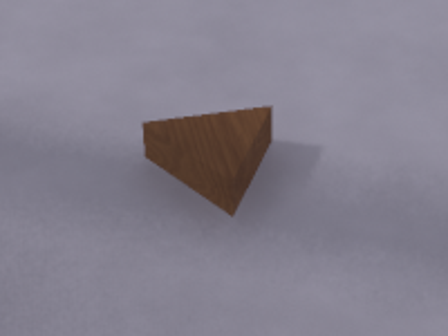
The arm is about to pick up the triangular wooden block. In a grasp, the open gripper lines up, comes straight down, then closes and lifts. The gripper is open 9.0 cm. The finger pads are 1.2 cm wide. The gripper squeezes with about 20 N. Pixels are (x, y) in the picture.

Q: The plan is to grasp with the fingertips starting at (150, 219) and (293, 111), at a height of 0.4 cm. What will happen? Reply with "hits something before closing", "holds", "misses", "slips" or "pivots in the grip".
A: holds
